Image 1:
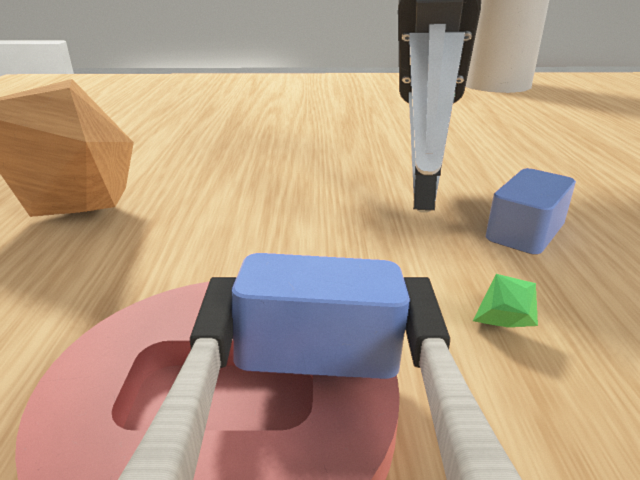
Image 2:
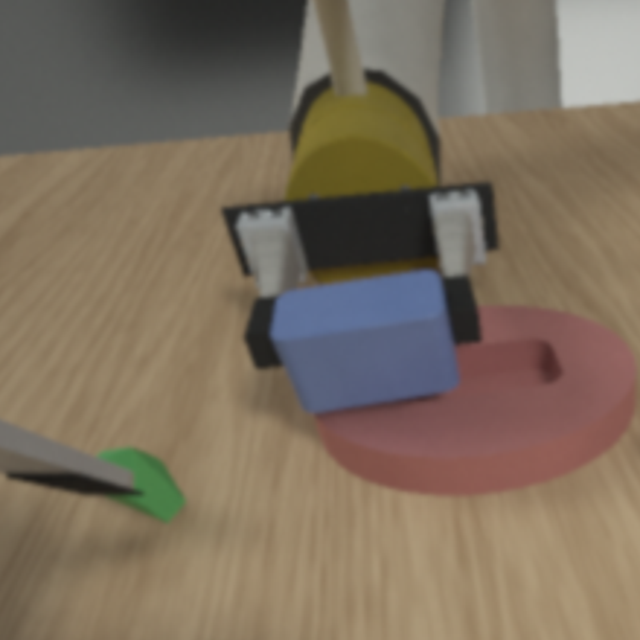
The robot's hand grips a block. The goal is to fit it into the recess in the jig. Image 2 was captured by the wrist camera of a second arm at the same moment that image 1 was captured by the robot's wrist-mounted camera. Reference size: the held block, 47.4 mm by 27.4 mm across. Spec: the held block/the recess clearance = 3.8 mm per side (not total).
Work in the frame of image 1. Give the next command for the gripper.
Swing the block's rear end 4 degrees left and 6 degrees to the near side, pivoting on its leading end. Move the block 29.7 mm left and 4.8 mm to the near side. Then guide it straight in.
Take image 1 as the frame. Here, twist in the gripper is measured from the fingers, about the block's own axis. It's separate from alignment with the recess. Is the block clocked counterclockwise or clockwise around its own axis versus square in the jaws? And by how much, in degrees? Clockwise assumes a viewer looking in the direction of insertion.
1 degree clockwise
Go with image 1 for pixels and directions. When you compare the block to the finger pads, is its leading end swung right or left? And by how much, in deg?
3 degrees left
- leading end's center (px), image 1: (317, 347)
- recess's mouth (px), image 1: (218, 380)
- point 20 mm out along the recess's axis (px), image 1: (211, 327)
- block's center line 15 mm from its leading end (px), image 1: (320, 304)
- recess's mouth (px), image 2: (473, 368)
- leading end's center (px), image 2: (381, 378)
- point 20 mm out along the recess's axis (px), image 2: (465, 306)
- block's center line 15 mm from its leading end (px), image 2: (367, 332)
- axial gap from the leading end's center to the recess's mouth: 4.9 mm
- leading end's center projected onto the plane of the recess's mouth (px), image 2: (384, 392)
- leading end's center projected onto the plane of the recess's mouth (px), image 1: (317, 359)
